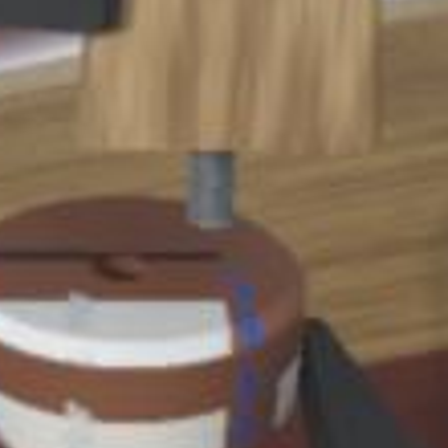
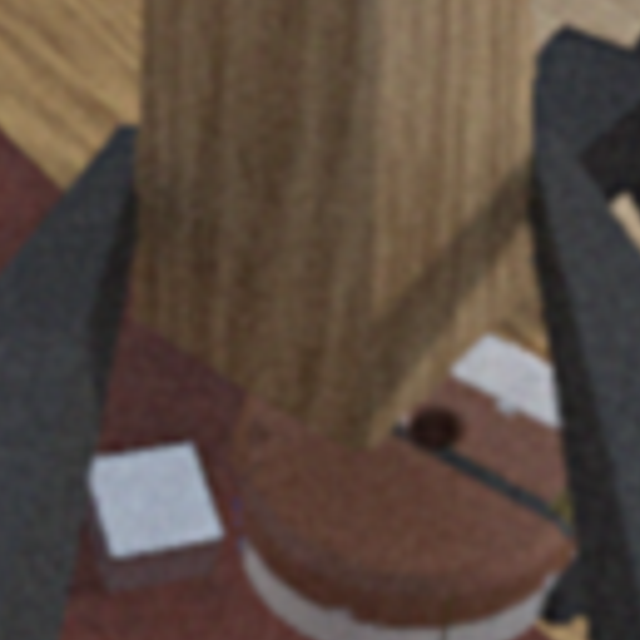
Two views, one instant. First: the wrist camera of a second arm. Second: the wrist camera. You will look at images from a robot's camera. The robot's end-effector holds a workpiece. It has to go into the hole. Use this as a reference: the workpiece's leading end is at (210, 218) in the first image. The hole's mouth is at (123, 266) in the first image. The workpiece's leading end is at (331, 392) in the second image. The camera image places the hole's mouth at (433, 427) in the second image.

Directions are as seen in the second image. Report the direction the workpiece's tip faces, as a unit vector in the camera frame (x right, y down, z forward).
[0.00, 0.88, 0.47]

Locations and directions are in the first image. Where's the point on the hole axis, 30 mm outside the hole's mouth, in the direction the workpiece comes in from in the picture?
(126, 14)

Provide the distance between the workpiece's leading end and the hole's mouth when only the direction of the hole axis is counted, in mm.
3.6

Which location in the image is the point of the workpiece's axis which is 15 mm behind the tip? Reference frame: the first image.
(216, 100)

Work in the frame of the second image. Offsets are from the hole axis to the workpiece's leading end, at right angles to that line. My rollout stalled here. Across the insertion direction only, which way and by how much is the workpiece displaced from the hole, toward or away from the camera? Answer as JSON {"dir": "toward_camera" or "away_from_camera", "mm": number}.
{"dir": "away_from_camera", "mm": 1.3}

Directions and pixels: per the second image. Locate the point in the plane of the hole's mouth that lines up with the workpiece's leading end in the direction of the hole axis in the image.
(331, 413)

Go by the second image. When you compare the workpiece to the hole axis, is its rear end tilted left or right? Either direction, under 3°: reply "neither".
neither

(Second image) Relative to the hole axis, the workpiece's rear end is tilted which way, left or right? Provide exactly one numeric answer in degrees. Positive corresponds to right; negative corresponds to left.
0.0

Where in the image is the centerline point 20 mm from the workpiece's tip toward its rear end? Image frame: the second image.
(334, 262)

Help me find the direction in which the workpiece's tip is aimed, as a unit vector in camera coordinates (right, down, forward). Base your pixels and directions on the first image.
[-0.01, 0.92, 0.39]

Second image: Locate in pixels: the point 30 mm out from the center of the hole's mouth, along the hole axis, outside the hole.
(454, 228)

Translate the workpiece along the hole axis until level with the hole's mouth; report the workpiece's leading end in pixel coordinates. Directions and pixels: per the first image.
(208, 245)

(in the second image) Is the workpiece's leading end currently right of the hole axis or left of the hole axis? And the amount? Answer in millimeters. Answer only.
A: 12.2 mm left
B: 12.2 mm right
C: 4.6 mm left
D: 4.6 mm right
A

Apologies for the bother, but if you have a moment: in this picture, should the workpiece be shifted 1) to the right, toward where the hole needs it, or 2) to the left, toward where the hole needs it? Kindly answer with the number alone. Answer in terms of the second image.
1
